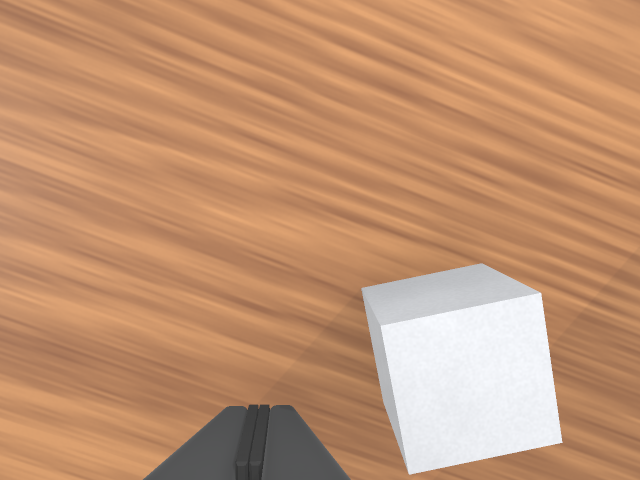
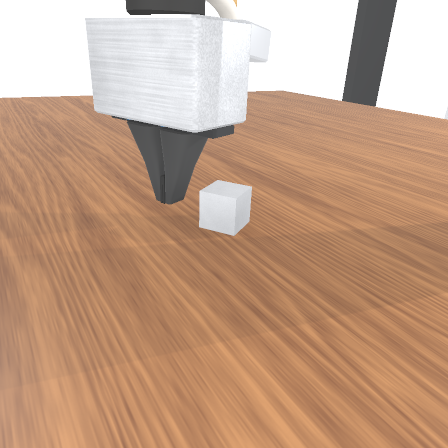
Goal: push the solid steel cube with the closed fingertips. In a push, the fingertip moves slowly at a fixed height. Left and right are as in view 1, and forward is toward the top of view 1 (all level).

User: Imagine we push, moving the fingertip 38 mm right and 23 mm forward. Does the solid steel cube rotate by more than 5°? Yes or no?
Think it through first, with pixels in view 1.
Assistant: The push goes from (260, 440) to (432, 337).
In view 1, it goes mostly right.
The center of mass is at (449, 356).
The push's line passes above the center of mass.
Pushing right, above the center of mass, turns it clockwise.
Answer: Yes
